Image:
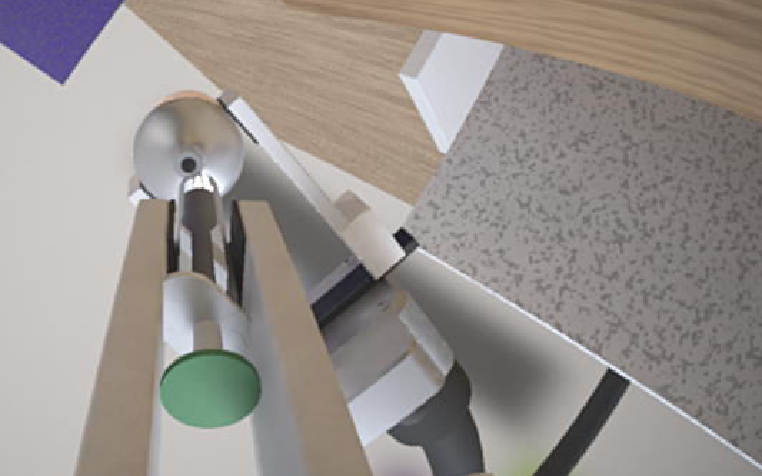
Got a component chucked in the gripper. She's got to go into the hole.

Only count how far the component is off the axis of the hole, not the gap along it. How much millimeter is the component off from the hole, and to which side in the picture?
3 mm to the right

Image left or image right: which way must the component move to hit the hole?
Image left

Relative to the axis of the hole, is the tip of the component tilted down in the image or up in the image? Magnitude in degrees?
up, 6°

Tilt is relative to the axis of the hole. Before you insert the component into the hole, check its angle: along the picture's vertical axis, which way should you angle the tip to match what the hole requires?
Down

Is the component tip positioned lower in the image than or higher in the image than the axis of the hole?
lower

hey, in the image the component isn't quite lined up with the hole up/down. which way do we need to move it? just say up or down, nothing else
up

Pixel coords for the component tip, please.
[197, 174]

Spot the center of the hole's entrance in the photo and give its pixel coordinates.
[188, 165]

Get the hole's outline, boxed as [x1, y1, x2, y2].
[180, 157, 196, 173]

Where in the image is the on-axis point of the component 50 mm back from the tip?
[201, 244]

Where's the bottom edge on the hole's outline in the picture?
[188, 173]

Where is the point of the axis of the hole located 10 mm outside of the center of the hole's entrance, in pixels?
[188, 171]

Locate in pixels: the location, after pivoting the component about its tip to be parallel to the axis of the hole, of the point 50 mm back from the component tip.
[201, 223]

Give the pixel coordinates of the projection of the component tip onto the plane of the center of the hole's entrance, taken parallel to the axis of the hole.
[196, 169]
